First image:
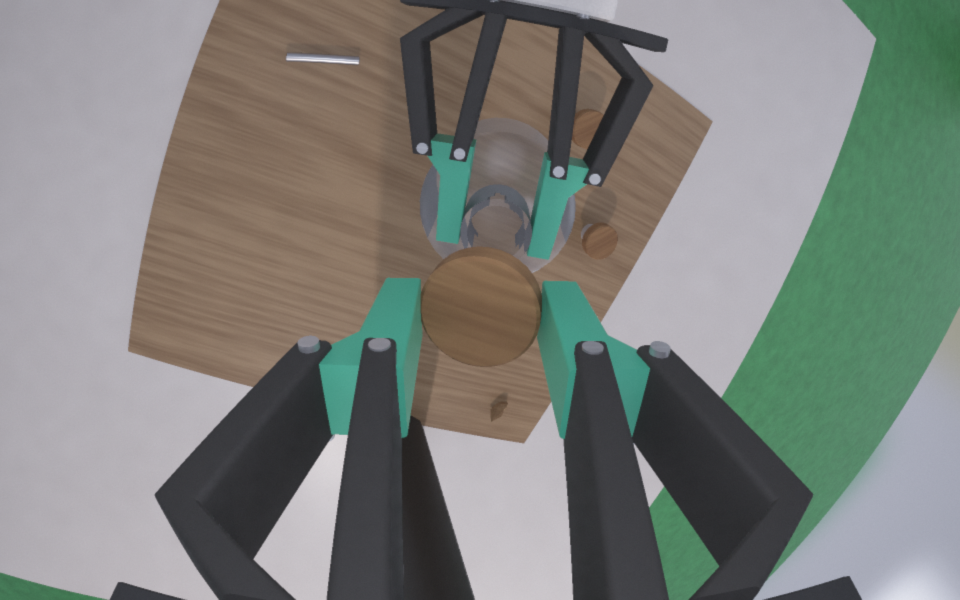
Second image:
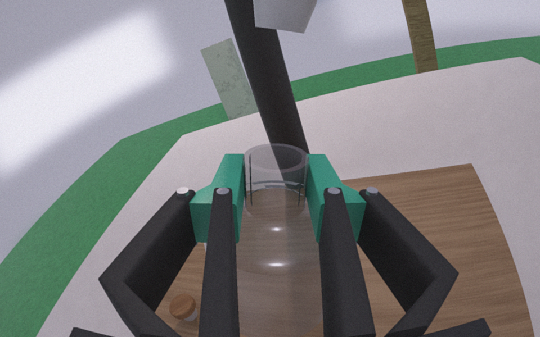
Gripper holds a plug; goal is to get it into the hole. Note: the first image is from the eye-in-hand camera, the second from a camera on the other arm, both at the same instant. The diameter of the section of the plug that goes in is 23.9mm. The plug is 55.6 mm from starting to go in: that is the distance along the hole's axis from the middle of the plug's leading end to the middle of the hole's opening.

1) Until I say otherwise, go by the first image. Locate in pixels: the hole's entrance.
(496, 233)

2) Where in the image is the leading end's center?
(492, 279)

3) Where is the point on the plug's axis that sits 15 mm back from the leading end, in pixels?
(484, 299)

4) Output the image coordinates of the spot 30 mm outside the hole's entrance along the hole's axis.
(494, 260)

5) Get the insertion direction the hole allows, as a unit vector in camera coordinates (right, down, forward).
[0.05, -0.45, 0.89]

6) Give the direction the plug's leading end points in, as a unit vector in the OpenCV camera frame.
[0.18, -0.42, 0.89]

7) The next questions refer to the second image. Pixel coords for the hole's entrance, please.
(275, 156)

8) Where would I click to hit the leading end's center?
(279, 29)

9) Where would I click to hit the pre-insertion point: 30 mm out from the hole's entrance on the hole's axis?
(276, 91)

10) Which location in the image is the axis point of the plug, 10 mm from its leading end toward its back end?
(283, 4)

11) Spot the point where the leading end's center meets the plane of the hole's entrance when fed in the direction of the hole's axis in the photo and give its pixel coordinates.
(277, 160)

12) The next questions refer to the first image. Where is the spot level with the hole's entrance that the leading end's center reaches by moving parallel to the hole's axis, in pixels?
(496, 224)

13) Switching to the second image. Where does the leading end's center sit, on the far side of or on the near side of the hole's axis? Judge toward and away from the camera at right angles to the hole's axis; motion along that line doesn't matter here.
near side

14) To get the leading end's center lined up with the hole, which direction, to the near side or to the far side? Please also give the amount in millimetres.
far side, 4.0 mm

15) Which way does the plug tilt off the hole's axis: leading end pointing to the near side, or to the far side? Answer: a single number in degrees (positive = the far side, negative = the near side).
0

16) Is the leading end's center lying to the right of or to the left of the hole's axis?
right

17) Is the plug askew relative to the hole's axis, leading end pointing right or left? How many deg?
left, 8 degrees

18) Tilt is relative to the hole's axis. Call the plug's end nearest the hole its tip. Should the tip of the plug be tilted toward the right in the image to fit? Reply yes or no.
yes

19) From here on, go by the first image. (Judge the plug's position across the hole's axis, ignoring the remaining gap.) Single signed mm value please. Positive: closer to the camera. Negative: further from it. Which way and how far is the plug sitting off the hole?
4.1

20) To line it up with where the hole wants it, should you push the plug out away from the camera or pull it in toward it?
Push out
